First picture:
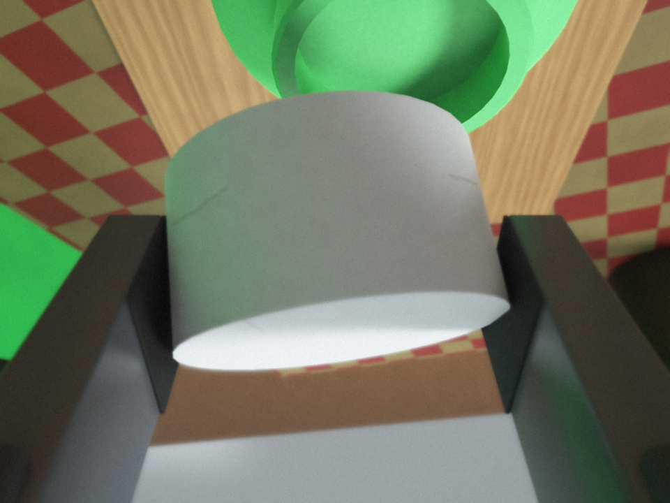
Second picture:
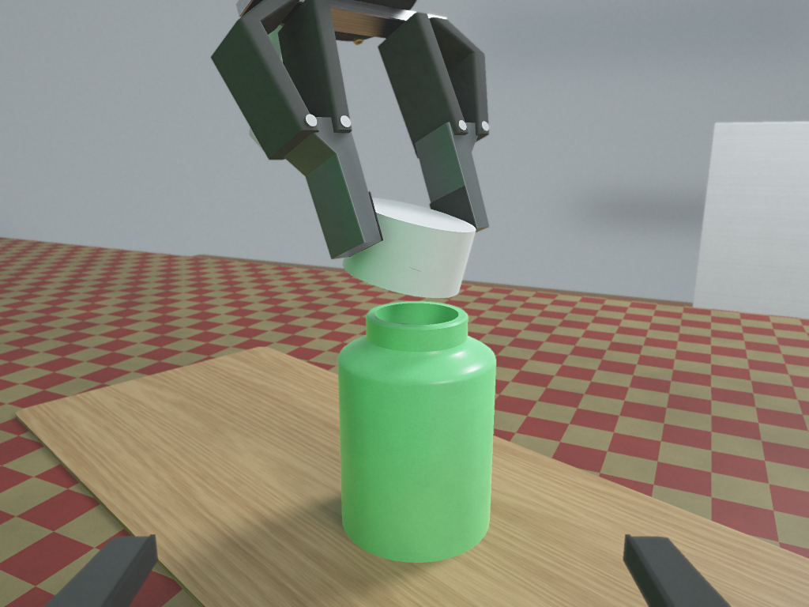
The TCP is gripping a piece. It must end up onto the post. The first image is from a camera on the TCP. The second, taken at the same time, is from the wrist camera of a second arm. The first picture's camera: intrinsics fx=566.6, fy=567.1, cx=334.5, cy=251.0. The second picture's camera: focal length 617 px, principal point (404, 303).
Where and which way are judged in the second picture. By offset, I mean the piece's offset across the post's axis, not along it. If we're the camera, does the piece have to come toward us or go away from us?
away from us

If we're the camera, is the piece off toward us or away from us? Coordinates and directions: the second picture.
toward us

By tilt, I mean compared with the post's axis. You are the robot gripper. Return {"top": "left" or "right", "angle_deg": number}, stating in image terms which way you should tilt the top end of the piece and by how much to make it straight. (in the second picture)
{"top": "left", "angle_deg": 13}

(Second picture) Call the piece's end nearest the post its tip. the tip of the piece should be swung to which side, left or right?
right

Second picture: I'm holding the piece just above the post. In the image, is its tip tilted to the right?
No

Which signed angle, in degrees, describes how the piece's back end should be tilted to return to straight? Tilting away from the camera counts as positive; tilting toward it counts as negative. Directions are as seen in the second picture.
+3°

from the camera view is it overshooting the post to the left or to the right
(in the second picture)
to the left
